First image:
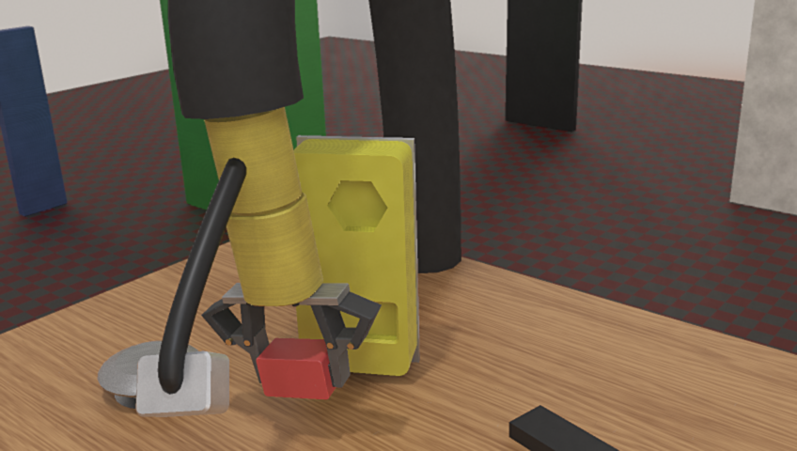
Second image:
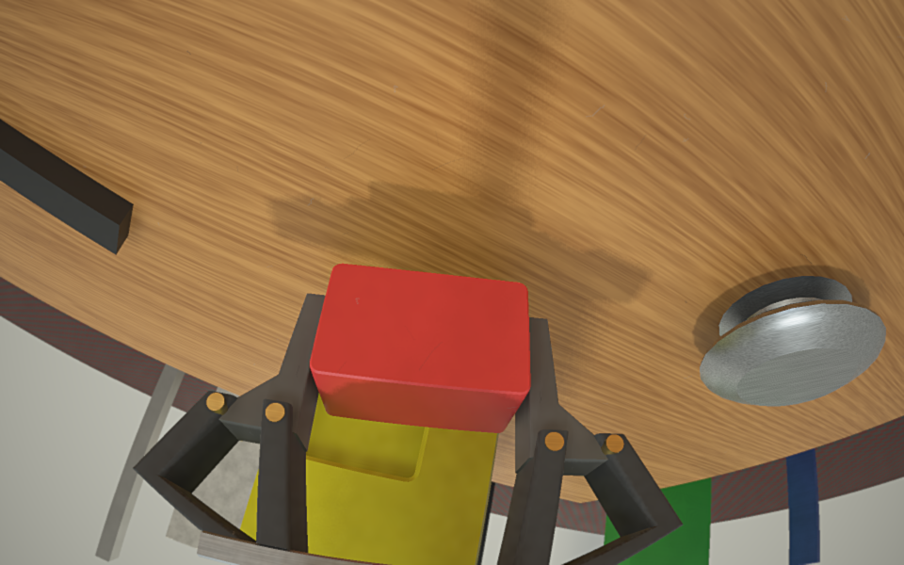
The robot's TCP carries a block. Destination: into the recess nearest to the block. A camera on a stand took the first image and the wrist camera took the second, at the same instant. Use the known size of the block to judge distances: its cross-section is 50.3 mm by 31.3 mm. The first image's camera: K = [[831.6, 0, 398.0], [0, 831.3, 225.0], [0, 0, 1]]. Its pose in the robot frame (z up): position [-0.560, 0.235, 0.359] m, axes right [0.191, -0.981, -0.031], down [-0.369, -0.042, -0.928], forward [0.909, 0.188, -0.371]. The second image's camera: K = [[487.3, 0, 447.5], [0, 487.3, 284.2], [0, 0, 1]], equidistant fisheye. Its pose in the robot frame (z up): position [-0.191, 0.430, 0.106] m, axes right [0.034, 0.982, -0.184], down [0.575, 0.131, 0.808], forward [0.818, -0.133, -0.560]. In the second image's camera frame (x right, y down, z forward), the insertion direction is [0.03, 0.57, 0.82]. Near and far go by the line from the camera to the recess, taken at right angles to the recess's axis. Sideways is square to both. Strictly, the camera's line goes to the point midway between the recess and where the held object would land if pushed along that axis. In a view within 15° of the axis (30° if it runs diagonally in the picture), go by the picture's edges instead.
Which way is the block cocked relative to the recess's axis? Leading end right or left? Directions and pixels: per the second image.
left

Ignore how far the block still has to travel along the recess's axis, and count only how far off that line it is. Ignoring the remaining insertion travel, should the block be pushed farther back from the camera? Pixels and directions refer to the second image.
Yes.

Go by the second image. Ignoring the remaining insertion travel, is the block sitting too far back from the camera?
No.

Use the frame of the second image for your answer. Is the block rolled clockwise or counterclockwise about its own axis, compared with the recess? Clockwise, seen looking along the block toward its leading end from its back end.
counterclockwise

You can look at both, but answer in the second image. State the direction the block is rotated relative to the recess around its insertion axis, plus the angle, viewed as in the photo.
counterclockwise, 7°
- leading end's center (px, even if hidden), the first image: (308, 357)
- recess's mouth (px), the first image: (363, 321)
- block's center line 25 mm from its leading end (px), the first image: (294, 376)
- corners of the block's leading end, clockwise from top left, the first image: (273, 338), (336, 339), (343, 376), (282, 374)
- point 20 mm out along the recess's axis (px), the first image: (357, 334)
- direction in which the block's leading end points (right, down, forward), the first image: [0.31, -0.39, 0.87]
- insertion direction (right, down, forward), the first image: [0.19, -0.37, 0.91]
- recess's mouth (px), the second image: (357, 425)
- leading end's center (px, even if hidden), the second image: (420, 375)
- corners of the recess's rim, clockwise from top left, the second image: (309, 377), (430, 400), (412, 478), (286, 449)
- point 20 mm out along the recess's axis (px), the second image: (346, 407)
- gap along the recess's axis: 51.2 mm
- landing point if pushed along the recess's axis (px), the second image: (431, 430)
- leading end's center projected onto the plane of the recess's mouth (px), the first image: (327, 323)

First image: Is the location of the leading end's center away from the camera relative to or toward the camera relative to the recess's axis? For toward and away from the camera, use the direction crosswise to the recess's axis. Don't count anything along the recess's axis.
away
